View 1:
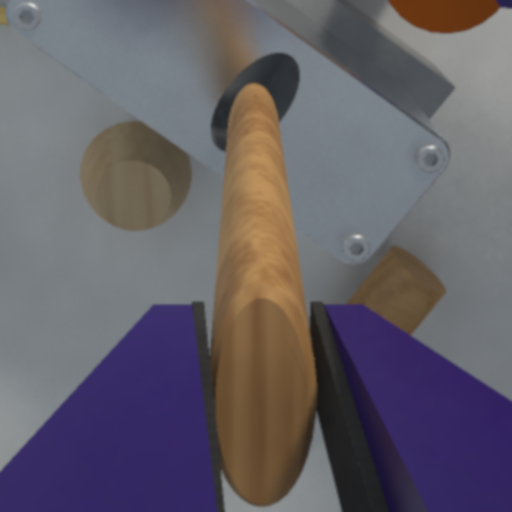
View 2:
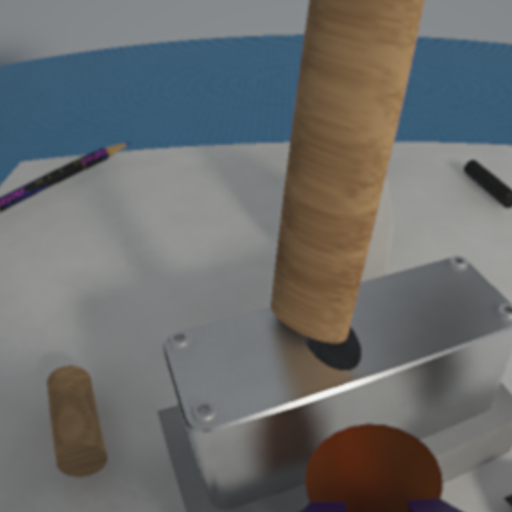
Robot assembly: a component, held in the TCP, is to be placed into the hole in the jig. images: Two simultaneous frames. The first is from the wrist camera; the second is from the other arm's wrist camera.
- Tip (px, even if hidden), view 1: [253, 136]
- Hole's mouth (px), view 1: [254, 103]
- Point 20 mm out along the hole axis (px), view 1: [262, 134]
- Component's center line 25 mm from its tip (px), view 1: [254, 167]
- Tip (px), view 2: [307, 322]
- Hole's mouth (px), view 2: [329, 336]
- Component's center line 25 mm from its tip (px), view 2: [319, 252]
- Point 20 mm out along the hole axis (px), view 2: [331, 281]
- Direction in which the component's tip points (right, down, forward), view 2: [-0.13, 0.77, 0.63]
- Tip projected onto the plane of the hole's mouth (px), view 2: [307, 326]
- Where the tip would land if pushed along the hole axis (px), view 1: [252, 133]
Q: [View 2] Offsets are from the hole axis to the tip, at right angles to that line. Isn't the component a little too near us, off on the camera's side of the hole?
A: No
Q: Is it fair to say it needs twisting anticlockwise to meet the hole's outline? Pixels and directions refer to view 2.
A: No
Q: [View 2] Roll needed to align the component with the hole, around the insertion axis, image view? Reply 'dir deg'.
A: cw 36
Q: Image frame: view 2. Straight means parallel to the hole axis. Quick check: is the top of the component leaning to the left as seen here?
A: No.
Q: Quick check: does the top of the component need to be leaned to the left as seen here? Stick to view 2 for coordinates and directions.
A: Yes.
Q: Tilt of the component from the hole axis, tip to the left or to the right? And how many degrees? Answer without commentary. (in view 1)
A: 3 degrees right
